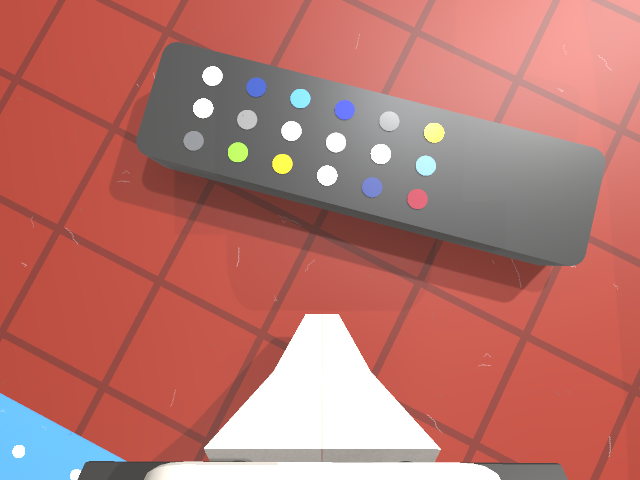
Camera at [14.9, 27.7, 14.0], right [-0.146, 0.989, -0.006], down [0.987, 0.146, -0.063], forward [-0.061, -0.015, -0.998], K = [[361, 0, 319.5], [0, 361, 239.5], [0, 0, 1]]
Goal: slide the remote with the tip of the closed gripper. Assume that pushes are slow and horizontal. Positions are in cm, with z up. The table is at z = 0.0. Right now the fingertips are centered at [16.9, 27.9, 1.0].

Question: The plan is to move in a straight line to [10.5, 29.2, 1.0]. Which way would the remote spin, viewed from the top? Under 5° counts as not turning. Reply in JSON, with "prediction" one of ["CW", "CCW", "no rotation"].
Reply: {"prediction": "CCW"}

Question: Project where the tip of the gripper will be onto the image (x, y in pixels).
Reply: [382, 148]

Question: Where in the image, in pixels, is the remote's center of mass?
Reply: [366, 158]
